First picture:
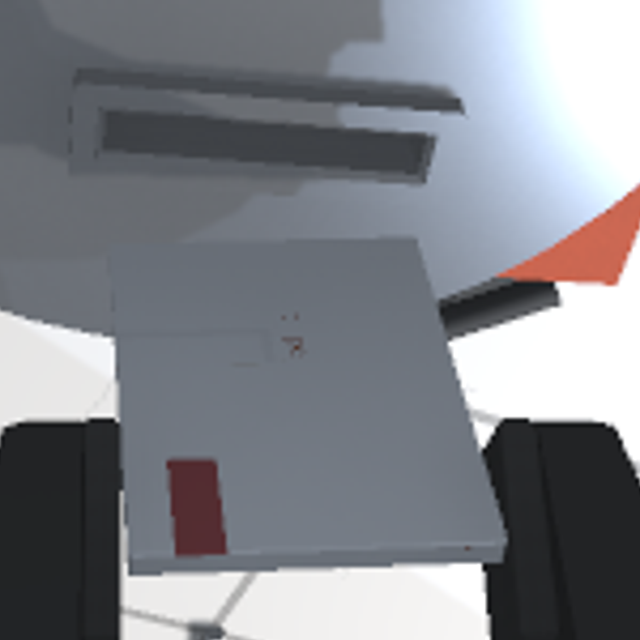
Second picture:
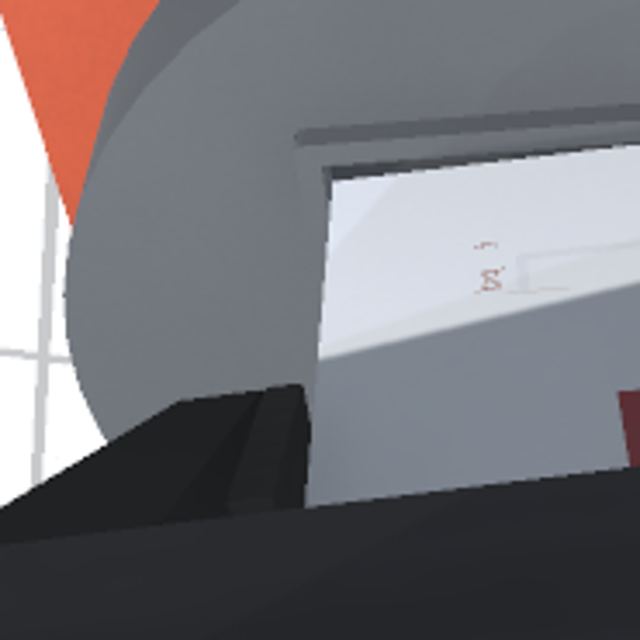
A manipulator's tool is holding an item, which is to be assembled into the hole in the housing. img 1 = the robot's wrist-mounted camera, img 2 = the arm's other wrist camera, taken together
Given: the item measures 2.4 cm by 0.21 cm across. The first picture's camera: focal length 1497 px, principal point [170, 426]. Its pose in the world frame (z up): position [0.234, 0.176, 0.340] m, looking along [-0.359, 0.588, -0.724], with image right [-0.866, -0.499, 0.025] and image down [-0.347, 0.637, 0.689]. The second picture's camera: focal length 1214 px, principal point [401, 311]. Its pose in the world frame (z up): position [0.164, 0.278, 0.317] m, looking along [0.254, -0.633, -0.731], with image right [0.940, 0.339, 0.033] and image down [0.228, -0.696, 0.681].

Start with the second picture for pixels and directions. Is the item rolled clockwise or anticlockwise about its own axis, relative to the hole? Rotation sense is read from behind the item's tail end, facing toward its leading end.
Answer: anticlockwise

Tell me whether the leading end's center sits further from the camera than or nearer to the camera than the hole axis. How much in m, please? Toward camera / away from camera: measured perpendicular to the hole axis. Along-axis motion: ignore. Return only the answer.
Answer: nearer, 0.005 m

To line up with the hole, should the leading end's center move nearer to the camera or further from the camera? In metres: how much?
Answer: further, 0.005 m

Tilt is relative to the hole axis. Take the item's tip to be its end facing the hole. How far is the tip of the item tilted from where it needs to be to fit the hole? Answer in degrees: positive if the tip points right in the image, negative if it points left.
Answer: +2°

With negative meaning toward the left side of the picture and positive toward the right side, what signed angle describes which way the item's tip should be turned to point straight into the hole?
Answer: -2°

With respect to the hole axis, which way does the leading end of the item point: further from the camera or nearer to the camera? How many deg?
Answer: further, 1°

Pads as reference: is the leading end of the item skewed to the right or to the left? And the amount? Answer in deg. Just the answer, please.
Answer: right, 2°

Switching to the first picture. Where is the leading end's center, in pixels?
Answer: [262, 249]

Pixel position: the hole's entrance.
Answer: [265, 147]

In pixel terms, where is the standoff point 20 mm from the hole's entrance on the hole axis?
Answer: [286, 307]

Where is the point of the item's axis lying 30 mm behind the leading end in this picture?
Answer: [314, 536]

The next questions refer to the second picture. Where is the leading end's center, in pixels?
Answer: [497, 171]

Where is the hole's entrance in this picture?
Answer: [493, 177]

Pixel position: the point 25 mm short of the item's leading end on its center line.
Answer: [519, 430]

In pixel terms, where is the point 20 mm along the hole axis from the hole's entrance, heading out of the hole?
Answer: [519, 356]

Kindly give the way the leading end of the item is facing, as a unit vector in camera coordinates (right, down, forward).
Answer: [0.01, -0.68, 0.73]

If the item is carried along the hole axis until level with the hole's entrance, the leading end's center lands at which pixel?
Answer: [490, 122]

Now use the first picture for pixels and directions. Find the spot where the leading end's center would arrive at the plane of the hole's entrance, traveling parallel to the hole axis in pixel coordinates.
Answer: [257, 202]

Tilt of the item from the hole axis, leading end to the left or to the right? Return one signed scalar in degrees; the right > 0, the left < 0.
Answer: -2

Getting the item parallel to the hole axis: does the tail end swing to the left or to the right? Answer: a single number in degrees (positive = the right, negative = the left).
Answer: -2
